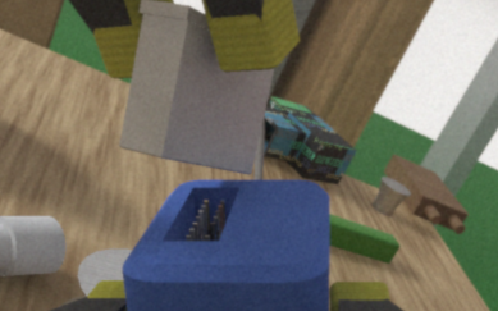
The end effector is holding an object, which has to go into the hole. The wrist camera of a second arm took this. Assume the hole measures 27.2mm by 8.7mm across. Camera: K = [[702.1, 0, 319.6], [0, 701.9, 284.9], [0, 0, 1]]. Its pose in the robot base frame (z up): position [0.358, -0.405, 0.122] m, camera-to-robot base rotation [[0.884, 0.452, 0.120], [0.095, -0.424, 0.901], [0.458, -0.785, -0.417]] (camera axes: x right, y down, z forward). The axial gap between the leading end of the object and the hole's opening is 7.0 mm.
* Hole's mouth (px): (204, 211)
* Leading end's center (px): (190, 162)
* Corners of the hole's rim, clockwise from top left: (193, 187), (239, 187), (218, 241), (161, 241)
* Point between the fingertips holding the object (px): (203, 60)
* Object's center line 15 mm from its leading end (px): (208, 75)
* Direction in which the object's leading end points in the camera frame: [-0.23, 0.96, 0.16]
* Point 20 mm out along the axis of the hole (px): (195, 91)
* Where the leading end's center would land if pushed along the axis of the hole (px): (194, 201)
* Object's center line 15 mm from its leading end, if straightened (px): (183, 72)

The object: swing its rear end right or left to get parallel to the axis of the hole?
Left

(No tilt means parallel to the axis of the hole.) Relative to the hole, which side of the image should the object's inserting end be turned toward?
Right

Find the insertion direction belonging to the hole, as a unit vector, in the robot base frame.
[0.46, 0.00, -0.89]

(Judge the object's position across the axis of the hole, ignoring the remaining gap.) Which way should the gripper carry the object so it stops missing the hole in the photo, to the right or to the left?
It should carry it to the right.

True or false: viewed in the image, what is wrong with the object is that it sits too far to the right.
False

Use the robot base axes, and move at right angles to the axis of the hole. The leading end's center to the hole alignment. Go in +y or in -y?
-y

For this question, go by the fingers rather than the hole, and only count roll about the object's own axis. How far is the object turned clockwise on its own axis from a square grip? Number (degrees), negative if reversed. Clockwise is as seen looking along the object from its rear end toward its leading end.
4

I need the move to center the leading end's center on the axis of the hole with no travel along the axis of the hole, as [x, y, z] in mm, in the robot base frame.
[2.9, -5.3, 1.5]

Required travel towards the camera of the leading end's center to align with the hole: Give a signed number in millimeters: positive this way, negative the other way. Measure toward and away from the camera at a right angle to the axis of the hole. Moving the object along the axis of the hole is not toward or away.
6

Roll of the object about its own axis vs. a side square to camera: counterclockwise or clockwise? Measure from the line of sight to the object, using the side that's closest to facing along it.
Clockwise

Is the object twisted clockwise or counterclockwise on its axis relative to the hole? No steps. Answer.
Clockwise

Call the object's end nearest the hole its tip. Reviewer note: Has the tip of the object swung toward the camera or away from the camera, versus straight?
The tip has swung 13° toward the camera.
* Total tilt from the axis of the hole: 21 deg
